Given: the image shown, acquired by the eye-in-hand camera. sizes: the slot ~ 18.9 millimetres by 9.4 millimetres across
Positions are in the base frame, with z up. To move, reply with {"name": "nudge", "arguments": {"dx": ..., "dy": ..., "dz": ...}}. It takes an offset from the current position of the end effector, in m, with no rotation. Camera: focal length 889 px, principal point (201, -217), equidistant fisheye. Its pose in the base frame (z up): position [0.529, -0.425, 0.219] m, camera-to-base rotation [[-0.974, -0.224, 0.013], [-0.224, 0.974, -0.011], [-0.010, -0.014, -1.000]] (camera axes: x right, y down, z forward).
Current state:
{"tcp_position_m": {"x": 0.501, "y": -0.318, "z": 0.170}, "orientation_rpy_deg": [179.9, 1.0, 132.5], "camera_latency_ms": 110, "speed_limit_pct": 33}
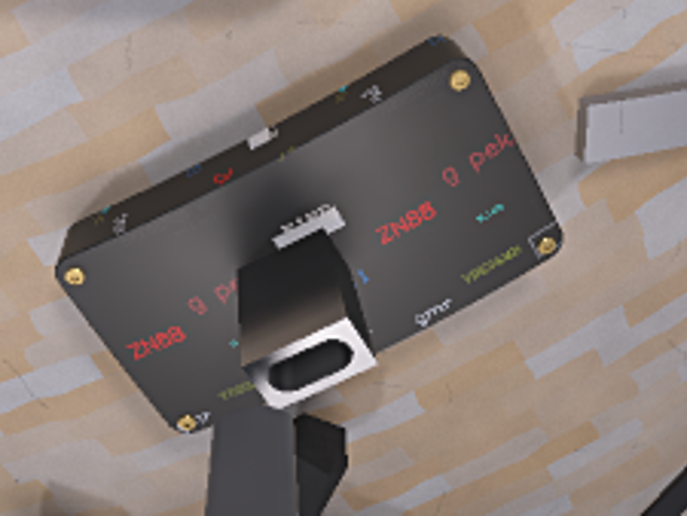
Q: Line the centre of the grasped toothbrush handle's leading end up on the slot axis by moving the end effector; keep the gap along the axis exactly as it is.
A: {"name": "nudge", "arguments": {"dx": -0.010, "dy": -0.009, "dz": 0.000}}
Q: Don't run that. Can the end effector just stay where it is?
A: {"name": "nudge", "arguments": {"dx": 0.000, "dy": 0.000, "dz": 0.000}}
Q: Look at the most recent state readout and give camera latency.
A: 110 ms
